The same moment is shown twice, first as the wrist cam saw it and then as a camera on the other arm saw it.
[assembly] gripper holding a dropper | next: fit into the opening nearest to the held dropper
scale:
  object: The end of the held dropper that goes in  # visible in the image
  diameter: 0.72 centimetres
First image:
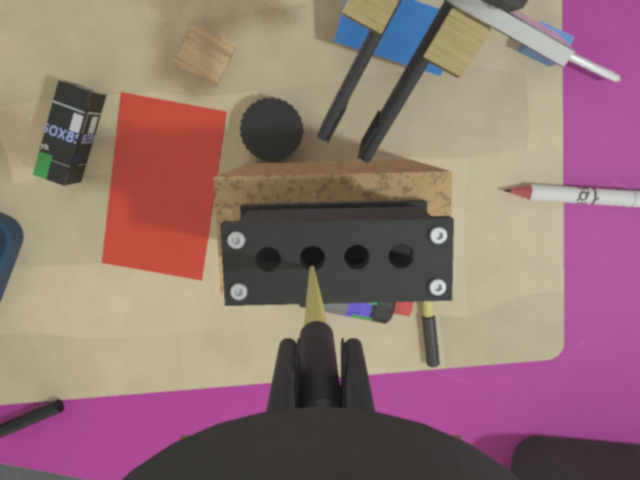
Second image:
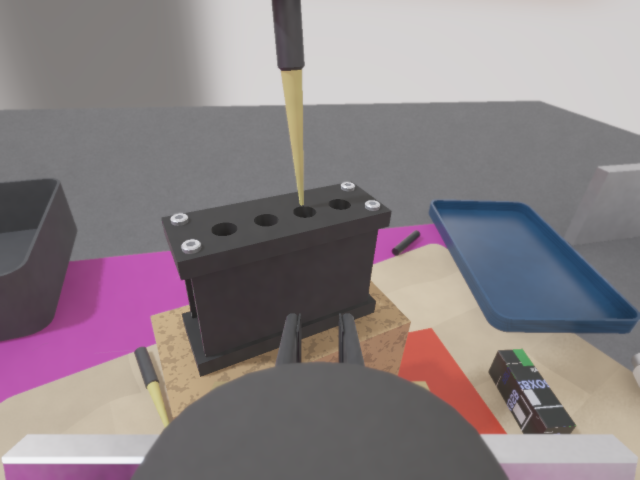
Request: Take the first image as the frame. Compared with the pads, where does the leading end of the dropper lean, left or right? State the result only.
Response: left
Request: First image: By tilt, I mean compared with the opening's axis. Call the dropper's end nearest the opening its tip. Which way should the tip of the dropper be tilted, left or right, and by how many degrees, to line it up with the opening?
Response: Right, 2.4 degrees
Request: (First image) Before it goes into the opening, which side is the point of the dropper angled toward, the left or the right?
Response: It's angled toward the left.
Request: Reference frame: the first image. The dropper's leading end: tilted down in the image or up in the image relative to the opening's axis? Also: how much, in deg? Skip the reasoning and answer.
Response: 7.5 deg up
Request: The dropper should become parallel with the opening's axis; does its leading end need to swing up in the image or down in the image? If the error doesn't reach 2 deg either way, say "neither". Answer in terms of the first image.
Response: down
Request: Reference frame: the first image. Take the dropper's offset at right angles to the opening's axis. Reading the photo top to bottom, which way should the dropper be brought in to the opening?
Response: Toward the top
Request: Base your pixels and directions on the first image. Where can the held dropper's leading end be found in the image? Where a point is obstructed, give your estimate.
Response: (311, 268)
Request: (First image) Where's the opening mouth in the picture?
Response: (312, 258)
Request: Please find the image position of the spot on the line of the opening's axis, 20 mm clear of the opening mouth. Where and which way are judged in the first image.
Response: (311, 272)
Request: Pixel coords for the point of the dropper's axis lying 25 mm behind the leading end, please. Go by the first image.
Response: (314, 298)
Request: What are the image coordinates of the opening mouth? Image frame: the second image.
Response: (304, 211)
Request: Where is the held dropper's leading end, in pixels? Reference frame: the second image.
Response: (301, 204)
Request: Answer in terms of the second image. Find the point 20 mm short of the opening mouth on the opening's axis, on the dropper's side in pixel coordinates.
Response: (305, 161)
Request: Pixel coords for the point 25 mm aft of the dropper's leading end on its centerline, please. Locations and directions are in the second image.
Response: (296, 138)
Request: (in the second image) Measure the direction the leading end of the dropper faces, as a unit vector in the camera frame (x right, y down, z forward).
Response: [0.05, 0.88, 0.46]
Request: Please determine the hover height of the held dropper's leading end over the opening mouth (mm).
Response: 2
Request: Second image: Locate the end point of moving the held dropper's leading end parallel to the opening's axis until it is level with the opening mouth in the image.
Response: (301, 208)
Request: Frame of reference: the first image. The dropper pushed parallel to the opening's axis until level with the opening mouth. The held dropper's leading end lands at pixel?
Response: (311, 267)
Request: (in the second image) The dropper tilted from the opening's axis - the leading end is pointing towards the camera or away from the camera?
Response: towards
